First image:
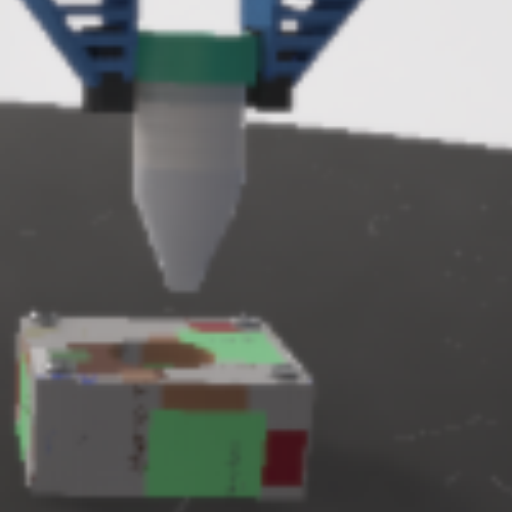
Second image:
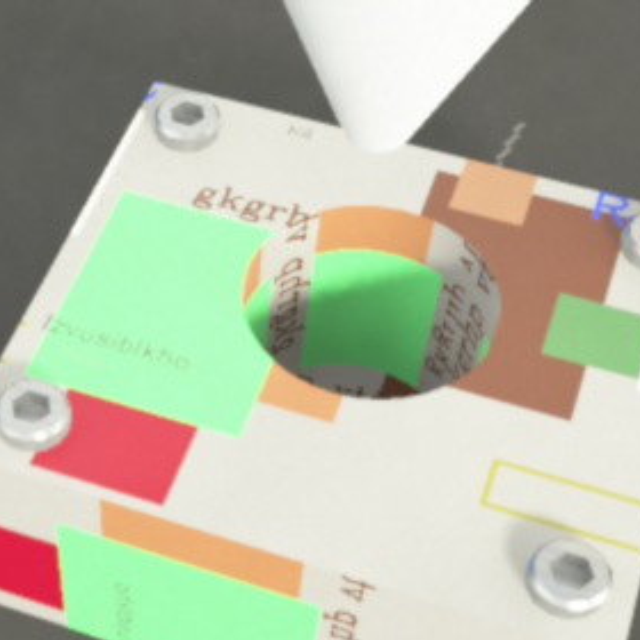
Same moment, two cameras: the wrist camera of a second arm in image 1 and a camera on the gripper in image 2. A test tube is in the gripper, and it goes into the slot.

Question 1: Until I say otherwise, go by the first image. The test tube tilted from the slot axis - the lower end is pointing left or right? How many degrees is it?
1 deg right
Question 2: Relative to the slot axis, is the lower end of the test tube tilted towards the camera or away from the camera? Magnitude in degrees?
3 deg towards
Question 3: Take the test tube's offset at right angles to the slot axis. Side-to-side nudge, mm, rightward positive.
-4 mm
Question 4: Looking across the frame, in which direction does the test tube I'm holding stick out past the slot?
To the right.
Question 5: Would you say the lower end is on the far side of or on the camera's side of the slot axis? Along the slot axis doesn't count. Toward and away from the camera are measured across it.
camera's side
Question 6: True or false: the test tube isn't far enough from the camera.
True
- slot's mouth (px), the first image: (161, 353)
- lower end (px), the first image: (182, 290)
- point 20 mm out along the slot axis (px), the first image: (167, 262)
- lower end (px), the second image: (376, 127)
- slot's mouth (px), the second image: (370, 298)
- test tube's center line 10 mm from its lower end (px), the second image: (391, 33)
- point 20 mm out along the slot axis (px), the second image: (401, 128)
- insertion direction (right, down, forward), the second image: [0.02, 0.53, 0.85]
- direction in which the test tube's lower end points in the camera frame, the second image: [0.03, 0.49, 0.87]
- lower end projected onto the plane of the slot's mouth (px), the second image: (356, 254)
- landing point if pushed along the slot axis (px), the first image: (178, 360)
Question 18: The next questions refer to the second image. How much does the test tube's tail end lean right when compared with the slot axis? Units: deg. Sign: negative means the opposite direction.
0
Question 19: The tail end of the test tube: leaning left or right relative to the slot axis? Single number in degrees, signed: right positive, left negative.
0
